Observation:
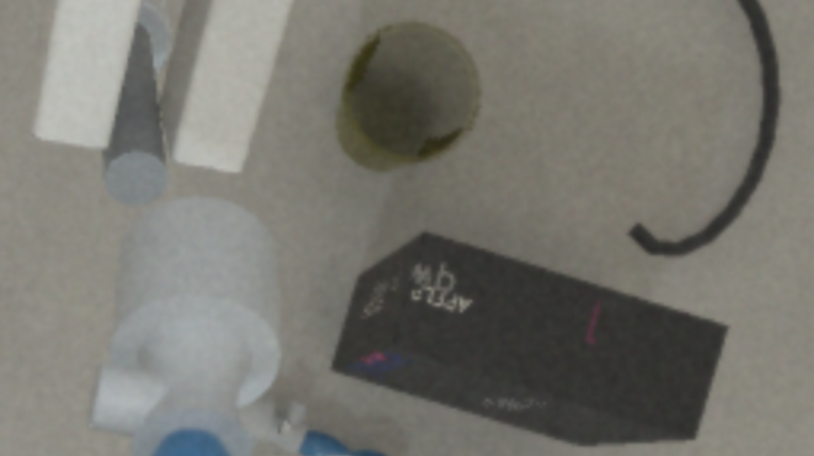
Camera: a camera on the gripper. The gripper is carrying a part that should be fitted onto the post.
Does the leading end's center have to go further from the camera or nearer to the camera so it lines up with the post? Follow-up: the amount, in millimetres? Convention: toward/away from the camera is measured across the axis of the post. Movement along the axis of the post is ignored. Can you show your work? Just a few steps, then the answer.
Leading end at [197, 259], post at [136, 179]
Gap along the axis ≈ 29.6 mm
Pushed straight on, it lands at [179, 131]
Its miss has a component of 42.2 px nearer to the camera
Scale that way ≈ 6.03 px/mm
Offset = 42.2 / 6.03 = 7.0 mm
=> further, 7.0 mm
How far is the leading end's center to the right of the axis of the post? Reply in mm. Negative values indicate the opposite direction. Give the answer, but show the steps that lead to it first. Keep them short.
Leading end at [197, 259], post at [136, 179]
Gap along the axis ≈ 29.6 mm
Pushed straight on, it lands at [179, 131]
Its miss has a component of 48.3 px to the right
Scale that way ≈ 6.96 px/mm
Offset = 48.3 / 6.96 = 6.9 mm
=> 6.9
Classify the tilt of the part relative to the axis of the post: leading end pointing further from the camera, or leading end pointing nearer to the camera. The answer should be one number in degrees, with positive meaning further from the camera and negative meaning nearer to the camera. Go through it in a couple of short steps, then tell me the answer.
If it were straight, the part would be seen about 38° from end-on
It's seen about 41° from end-on
Its rear end leans 41 - 38 = 3° further from the camera, so its leading end points nearer to the camera
=> -3
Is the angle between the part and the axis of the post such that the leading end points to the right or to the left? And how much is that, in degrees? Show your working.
Leading end at [197, 259]
30 mm back along its center line: [192, 438]
If it were straight, that would be at [222, 427]
The difference has a component of 30.9 px to the left
At about 9.05 px/mm, that's 30.9 / 9.05 = 3.4 mm
Its rear end leans asin(3.4 / 30) = 7° that way, so its leading end points to the right
=> right, 7°
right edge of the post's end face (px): [167, 175]
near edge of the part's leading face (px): [190, 195]
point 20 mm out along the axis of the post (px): [144, 263]
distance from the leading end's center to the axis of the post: 9.9 mm
